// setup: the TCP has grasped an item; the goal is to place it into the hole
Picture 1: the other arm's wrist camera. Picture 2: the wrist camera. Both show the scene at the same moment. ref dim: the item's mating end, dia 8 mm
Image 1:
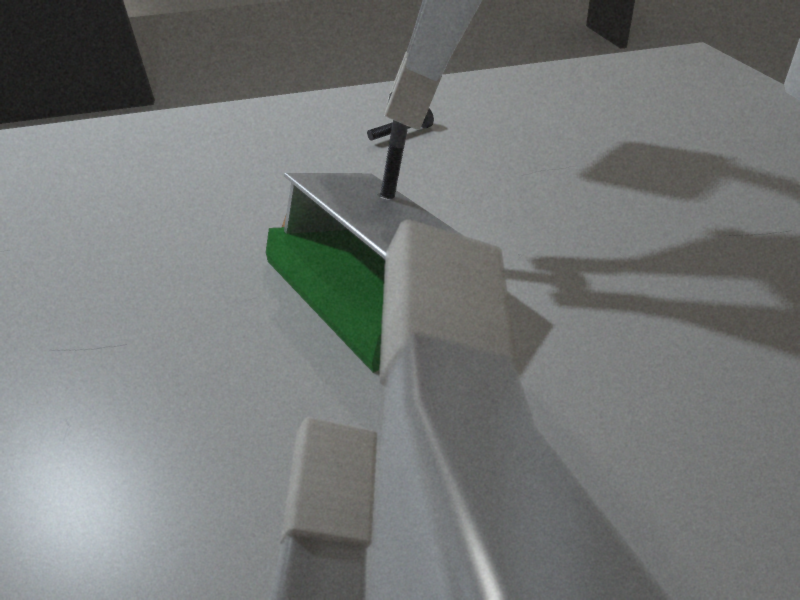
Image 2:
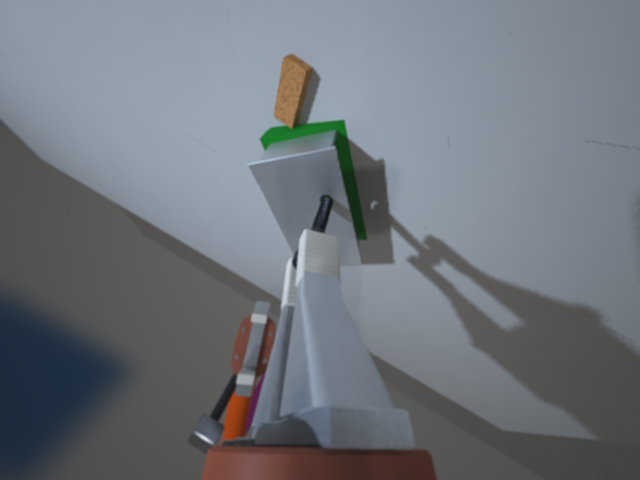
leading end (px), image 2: (327, 201)
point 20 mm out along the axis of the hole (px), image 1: (393, 158)
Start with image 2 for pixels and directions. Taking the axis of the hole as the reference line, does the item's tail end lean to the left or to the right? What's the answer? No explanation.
left
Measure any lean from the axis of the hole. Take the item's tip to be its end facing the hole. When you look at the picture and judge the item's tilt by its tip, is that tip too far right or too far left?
The tip is too far right.
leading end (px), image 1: (387, 195)
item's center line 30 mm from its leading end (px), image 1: (397, 139)
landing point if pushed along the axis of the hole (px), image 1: (387, 196)
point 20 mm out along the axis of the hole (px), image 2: (321, 220)
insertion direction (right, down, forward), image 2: [0.16, -0.68, 0.71]
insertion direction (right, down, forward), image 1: [-0.23, 0.86, 0.46]
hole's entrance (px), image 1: (385, 196)
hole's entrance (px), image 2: (326, 200)
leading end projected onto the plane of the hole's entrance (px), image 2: (327, 200)
